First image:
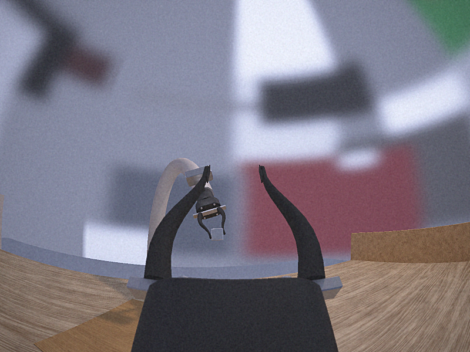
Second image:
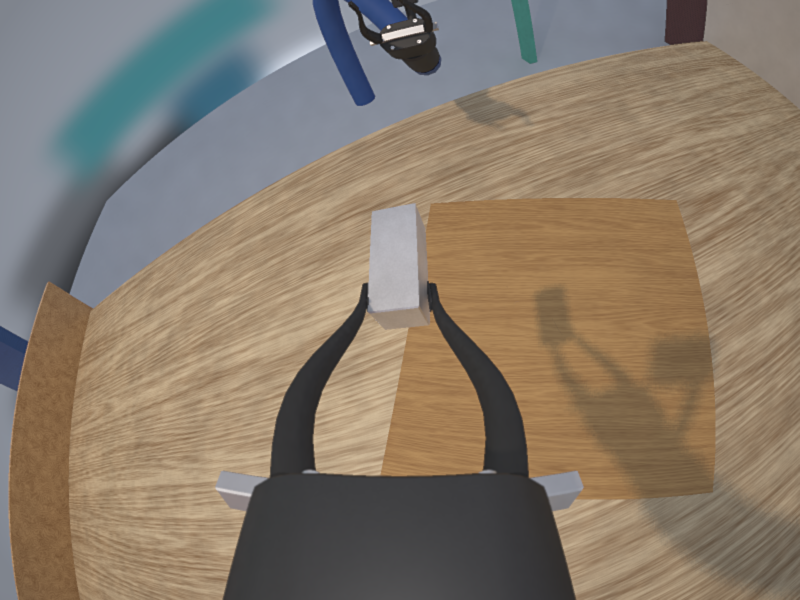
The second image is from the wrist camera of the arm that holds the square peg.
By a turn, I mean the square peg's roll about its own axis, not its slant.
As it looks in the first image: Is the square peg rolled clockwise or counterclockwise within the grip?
Clockwise
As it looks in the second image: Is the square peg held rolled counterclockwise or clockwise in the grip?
Counterclockwise
